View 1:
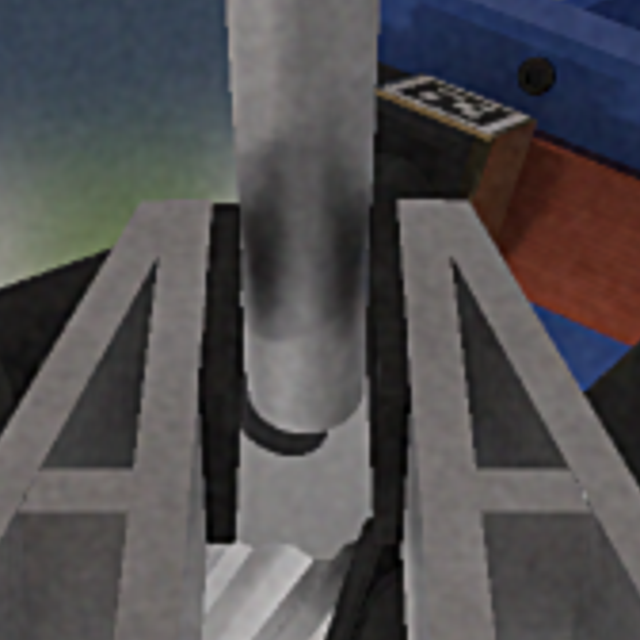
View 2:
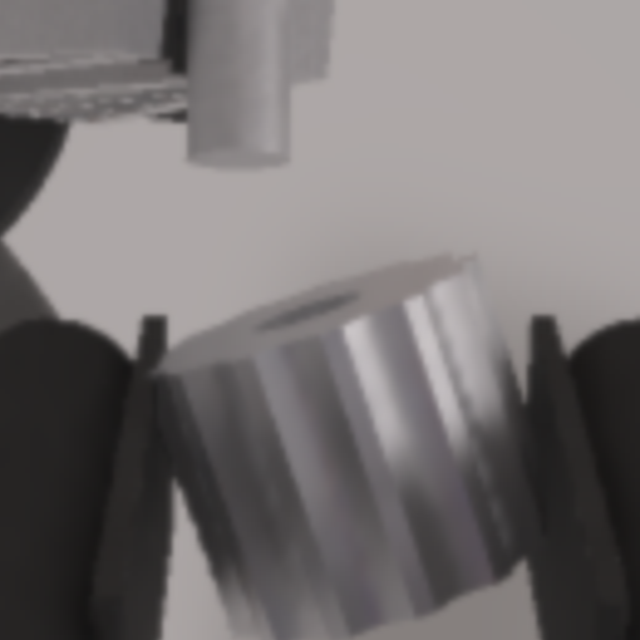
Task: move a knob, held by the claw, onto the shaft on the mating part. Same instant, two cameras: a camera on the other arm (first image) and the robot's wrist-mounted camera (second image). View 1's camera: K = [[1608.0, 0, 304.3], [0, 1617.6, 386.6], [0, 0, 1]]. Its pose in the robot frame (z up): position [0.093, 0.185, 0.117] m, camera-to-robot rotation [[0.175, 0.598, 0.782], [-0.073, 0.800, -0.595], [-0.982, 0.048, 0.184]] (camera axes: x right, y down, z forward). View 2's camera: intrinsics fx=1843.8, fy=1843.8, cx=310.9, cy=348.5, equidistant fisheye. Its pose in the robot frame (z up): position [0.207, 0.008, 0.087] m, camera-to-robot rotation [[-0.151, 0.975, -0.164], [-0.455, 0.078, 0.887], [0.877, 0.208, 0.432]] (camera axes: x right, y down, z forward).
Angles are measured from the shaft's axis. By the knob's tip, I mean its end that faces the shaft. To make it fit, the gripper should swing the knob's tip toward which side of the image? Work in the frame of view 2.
Right

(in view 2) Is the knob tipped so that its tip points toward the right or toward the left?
Its tip points toward the left.

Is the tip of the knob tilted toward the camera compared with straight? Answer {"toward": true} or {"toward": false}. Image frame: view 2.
{"toward": true}

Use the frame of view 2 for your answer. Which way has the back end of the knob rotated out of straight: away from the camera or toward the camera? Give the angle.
Away from the camera, 14°

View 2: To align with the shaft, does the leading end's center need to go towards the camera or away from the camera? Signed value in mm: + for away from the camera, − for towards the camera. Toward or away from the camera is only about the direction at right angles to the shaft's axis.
4
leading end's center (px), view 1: [279, 411]
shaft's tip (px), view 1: [306, 386]
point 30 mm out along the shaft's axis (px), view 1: [308, 615]
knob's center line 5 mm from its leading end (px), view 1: [254, 450]
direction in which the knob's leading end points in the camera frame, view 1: [0.39, -0.58, -0.72]
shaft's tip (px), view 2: [238, 160]
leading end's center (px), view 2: [306, 312]
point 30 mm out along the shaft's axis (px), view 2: [236, 589]
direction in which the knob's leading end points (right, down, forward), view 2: [-0.32, -0.94, -0.15]
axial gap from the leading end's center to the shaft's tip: 11 mm
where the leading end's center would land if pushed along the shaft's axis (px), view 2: [306, 148]
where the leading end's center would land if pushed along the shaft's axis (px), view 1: [276, 310]

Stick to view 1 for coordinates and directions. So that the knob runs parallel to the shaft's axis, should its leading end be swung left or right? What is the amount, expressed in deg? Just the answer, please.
23° left

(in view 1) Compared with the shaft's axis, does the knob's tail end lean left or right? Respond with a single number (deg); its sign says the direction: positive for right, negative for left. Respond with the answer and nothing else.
-23

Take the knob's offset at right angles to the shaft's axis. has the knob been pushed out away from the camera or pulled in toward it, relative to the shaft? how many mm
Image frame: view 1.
pushed out away from the camera, 6 mm
